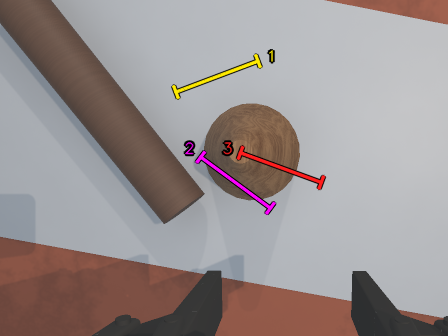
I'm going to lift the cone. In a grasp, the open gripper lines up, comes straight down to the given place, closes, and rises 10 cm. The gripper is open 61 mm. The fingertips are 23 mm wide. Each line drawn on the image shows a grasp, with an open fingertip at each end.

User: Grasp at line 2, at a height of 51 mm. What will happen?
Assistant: It slips out as the fingers close.
